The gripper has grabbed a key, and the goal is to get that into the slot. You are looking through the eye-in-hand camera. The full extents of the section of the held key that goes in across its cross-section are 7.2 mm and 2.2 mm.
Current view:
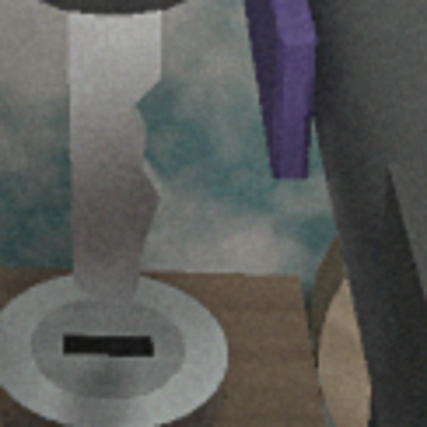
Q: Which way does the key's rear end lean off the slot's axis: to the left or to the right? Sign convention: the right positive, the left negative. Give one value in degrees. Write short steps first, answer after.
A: Tip at (117, 303)
20 mm back along its center line: (115, 100)
If it were straight, that would be at (129, 99)
The difference has a component of 13.4 px to the left
At about 12.62 px/mm, that's 13.4 / 12.62 = 1.1 mm
Its rear end leans asin(1.1 / 20) = 3° that way, so its tip points to the right
Answer: -3
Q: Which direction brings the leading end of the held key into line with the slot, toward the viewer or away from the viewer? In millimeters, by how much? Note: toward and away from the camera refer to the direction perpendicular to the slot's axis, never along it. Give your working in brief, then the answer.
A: Tip at (117, 303), slot at (108, 346)
Gap along the axis ≈ 3.9 mm
Pushed straight in, it lands at (115, 340)
Its miss has a component of 6.1 px away from the viewer
Scale that way ≈ 7.67 px/mm
Offset = 6.1 / 7.67 = 0.8 mm
Answer: 0.8 mm toward
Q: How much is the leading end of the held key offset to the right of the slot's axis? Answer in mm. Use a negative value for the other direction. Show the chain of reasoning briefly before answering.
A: Tip at (117, 303), slot at (108, 346)
Gap along the axis ≈ 3.9 mm
Pushed straight in, it lands at (115, 340)
Its miss has a component of 6.7 px to the right
Scale that way ≈ 11.72 px/mm
Offset = 6.7 / 11.72 = 0.6 mm
Answer: +0.6
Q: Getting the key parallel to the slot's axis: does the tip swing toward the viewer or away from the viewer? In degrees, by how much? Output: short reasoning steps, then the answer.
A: Tip at (117, 303)
20 mm back along its center line: (115, 100)
If it were straight, that would be at (129, 99)
The difference has a component of 0.7 px toward the viewer
At about 6.54 px/mm, that's 0.7 / 6.54 = 0.1 mm
Its rear end leans asin(0.1 / 20) = 0° that way
Answer: 0°
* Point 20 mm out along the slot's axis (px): (119, 146)
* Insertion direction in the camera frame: [-0.05, 0.90, 0.42]
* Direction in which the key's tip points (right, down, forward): [0.01, 0.90, 0.43]
